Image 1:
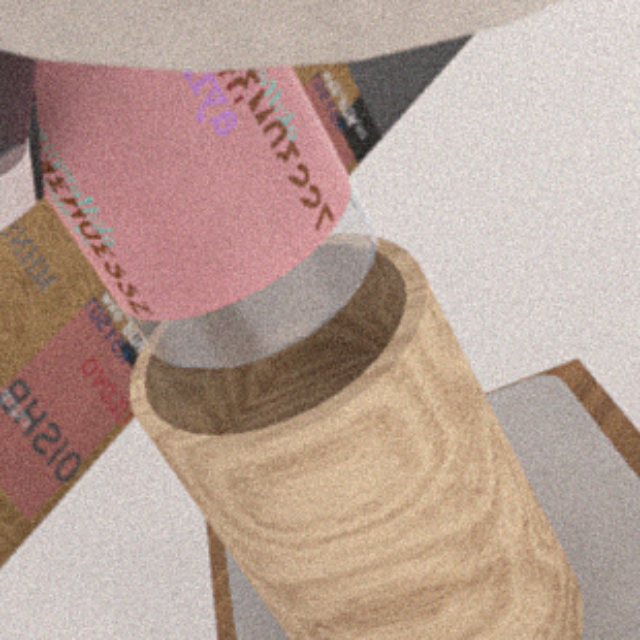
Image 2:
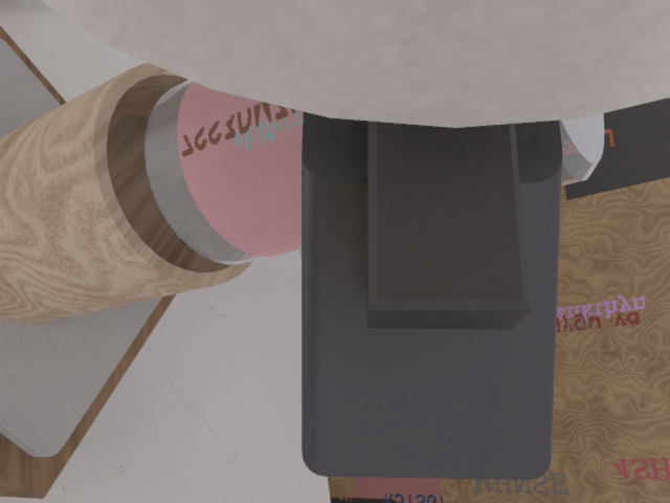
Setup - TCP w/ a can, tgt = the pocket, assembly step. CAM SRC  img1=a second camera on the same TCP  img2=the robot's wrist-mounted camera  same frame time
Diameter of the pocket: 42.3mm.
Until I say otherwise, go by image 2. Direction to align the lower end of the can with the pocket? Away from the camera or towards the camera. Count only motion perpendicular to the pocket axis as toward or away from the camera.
Away

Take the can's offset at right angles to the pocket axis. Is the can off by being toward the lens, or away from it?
Toward the lens, 1.6 mm.

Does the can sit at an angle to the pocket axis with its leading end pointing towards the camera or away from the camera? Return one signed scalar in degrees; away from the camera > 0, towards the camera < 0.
0

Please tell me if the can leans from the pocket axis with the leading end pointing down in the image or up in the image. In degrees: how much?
0°

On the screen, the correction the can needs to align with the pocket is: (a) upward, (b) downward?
(a) upward
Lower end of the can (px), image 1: [259, 289]
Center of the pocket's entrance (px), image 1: [266, 330]
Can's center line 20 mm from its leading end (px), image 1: [195, 183]
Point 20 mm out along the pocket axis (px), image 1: [204, 227]
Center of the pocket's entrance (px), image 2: [193, 173]
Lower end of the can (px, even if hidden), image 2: [213, 175]
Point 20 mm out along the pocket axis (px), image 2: [264, 147]
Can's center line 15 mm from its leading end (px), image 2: [269, 155]
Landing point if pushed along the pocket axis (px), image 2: [191, 183]
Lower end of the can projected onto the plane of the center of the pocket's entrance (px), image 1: [278, 321]

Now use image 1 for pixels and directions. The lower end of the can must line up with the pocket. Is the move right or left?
Left

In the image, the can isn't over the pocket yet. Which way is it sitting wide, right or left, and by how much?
Right, 2.3 mm
